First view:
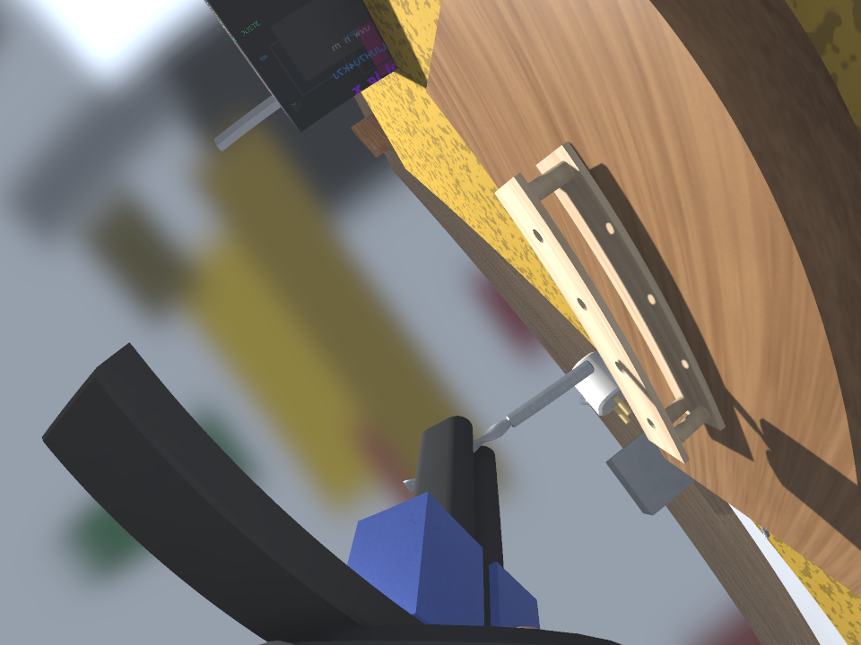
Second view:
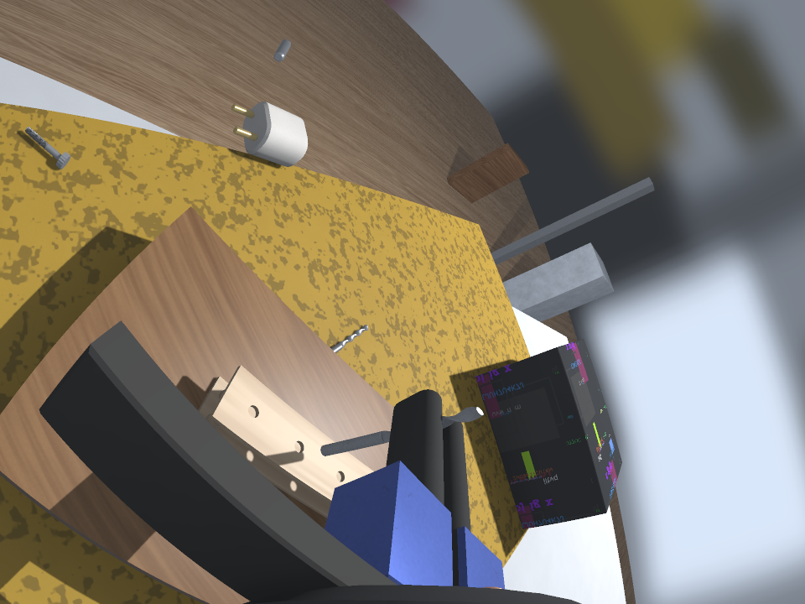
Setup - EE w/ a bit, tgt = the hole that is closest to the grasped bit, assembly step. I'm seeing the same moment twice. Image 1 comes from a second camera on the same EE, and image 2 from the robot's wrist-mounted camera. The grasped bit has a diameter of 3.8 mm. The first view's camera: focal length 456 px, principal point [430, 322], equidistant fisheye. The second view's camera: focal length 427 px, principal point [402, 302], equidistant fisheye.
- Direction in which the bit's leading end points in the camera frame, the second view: [-0.80, 0.37, 0.48]
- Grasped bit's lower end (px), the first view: [590, 365]
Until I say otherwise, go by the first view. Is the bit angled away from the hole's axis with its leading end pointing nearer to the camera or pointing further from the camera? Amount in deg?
1° nearer
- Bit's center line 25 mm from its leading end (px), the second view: [382, 437]
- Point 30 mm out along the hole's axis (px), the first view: [530, 436]
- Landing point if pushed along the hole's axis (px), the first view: [609, 350]
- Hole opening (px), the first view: [620, 367]
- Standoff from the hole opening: 6 mm
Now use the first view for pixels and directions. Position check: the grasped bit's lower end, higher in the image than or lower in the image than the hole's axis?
Higher
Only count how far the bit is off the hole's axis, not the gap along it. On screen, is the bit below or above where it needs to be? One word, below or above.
above
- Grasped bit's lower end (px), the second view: [323, 450]
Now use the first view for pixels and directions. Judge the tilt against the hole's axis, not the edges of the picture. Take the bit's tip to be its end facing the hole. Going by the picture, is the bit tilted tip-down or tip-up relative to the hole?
tip-down
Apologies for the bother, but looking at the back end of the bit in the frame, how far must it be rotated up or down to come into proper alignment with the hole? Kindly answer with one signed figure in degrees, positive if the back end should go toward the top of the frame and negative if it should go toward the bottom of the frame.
-2°
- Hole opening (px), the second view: [299, 446]
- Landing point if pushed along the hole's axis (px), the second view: [311, 453]
